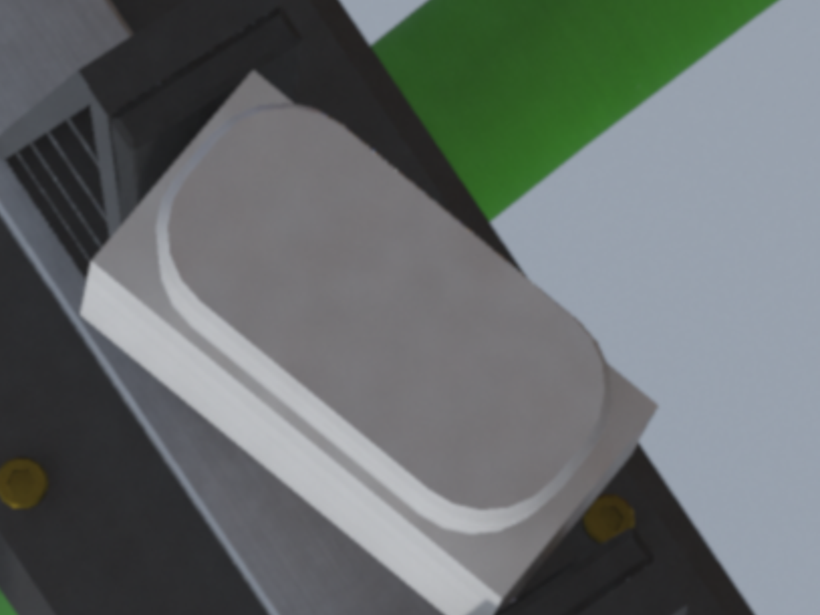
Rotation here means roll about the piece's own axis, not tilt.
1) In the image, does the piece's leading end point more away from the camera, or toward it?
Toward
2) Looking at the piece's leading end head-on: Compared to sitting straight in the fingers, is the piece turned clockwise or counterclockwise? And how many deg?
Counterclockwise, 17°
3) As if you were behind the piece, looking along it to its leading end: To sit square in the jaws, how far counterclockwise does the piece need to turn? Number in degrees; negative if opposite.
17
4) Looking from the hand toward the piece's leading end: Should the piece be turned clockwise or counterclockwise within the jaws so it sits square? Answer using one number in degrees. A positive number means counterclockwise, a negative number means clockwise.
17
